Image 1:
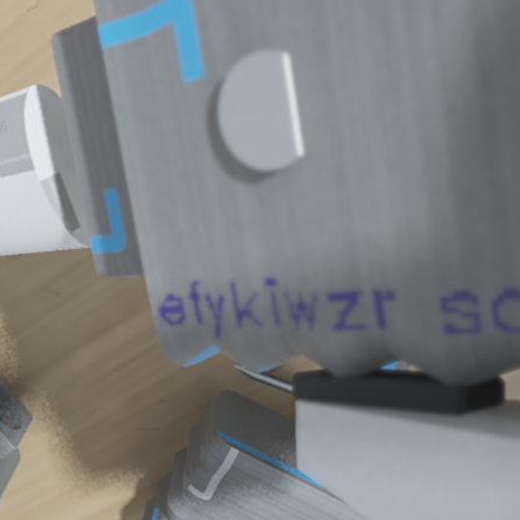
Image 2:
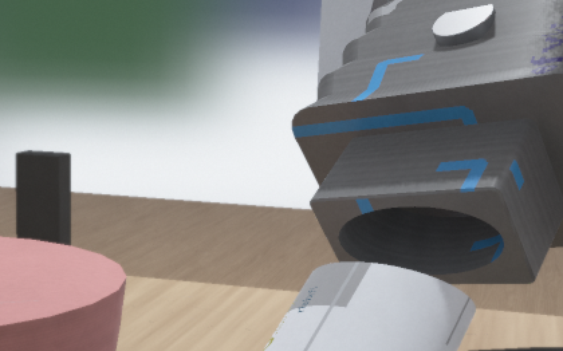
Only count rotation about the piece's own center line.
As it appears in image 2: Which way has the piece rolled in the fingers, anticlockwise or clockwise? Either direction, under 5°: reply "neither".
clockwise
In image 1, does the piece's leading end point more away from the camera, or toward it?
away
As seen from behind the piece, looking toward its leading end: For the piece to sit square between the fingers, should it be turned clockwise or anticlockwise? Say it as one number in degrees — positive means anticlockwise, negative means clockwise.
-15.2
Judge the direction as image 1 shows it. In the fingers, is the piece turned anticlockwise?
yes
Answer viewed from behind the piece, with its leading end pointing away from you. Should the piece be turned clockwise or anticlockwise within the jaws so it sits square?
clockwise
